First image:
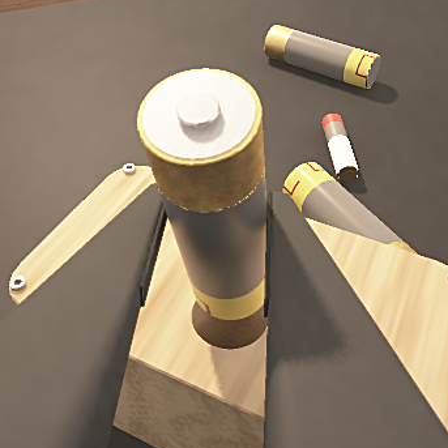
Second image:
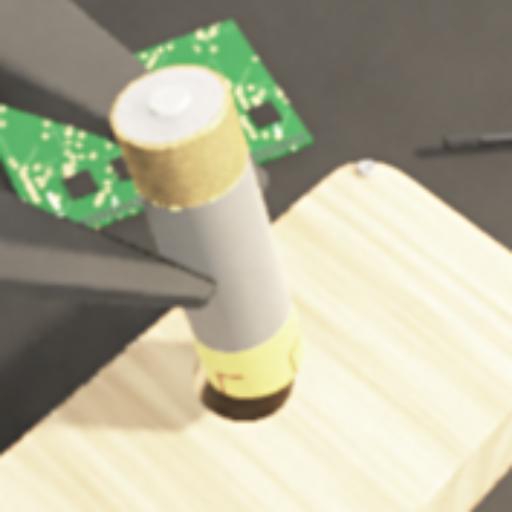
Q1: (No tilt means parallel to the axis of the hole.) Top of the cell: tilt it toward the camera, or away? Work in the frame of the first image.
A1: Away
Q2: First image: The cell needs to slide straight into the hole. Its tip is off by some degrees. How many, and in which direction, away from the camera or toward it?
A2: 16 degrees, away from the camera.
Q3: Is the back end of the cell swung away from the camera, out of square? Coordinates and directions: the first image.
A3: No
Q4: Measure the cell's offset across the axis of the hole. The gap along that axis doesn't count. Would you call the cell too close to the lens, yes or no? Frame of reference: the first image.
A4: No
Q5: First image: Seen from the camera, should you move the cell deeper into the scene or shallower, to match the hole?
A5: Shallower
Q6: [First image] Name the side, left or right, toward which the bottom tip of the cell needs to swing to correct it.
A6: left
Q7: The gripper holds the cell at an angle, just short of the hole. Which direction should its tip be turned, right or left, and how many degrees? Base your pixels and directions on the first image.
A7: Left, 5 degrees
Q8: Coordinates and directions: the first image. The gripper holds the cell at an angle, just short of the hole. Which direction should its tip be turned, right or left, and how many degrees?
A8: Left, 5 degrees
